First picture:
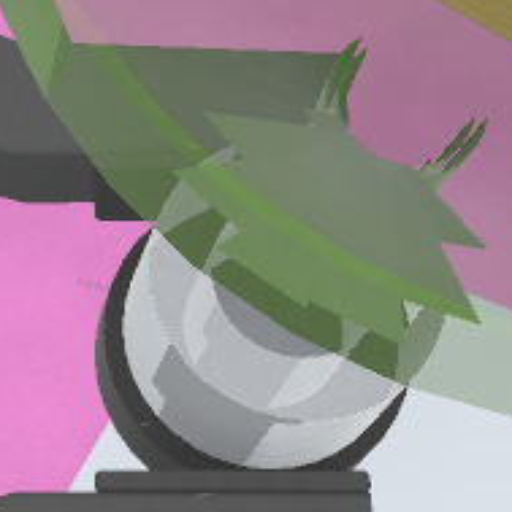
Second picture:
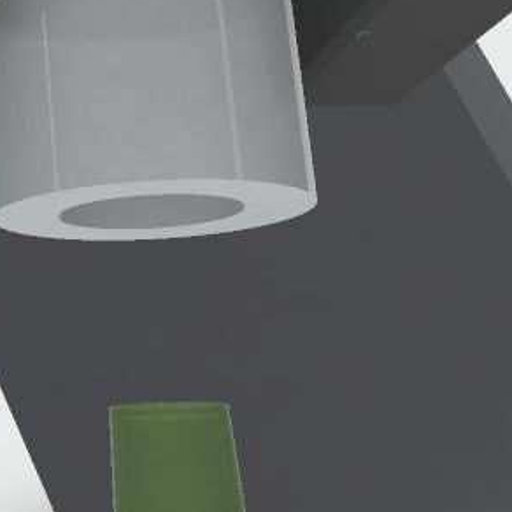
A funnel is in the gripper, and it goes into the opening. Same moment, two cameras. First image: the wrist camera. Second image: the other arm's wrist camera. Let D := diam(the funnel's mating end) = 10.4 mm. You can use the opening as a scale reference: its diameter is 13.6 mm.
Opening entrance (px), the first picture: (297, 274)
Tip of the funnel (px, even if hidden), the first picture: (335, 216)
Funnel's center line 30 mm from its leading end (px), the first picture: (432, 60)
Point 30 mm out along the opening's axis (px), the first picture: (380, 142)
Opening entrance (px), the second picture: (149, 212)
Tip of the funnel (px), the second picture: (167, 406)
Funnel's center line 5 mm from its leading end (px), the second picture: (175, 477)
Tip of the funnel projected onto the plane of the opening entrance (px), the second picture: (149, 212)
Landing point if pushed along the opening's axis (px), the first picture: (298, 274)
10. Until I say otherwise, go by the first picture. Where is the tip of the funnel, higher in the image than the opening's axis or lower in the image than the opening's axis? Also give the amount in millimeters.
0.0 mm
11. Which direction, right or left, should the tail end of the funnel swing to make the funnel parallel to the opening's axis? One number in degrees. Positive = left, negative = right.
0
